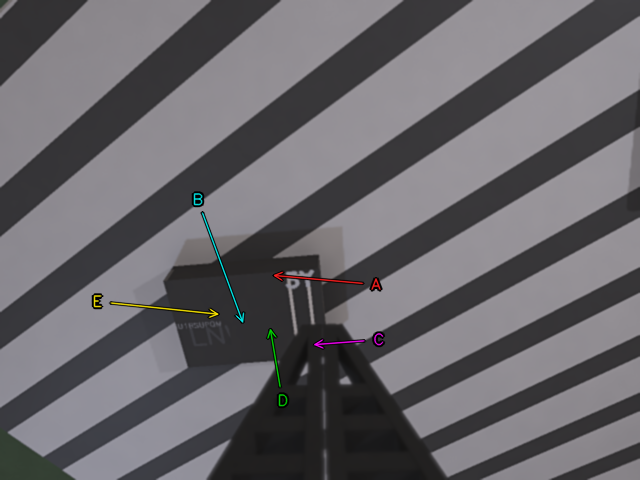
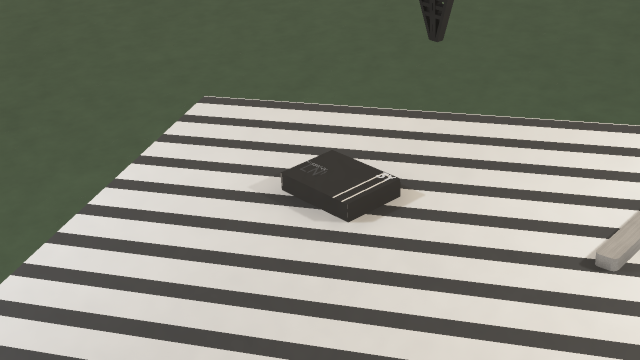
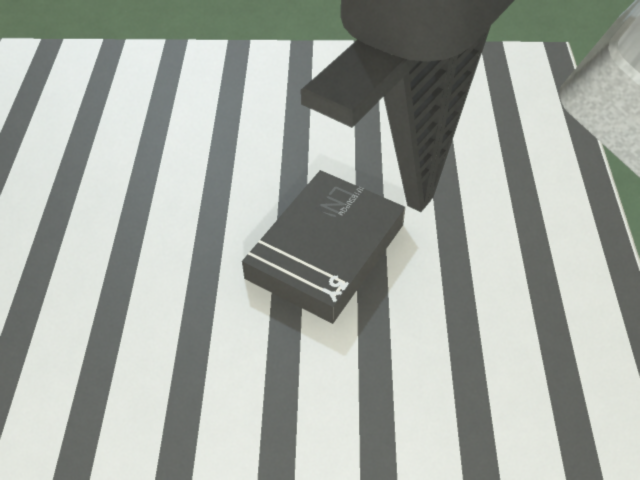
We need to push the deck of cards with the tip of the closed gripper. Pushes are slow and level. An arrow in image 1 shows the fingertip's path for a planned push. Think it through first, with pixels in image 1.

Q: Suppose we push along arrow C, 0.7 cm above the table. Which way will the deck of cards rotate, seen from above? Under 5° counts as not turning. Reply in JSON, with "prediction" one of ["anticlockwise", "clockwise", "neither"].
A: Center of mass: [251, 312]
Path: [364, 340] to [314, 344]
Looking along the push, its line passes 2.9 cm left of the center of mass.
Pushing on the left turns it clockwise.
Answer: {"prediction": "clockwise"}
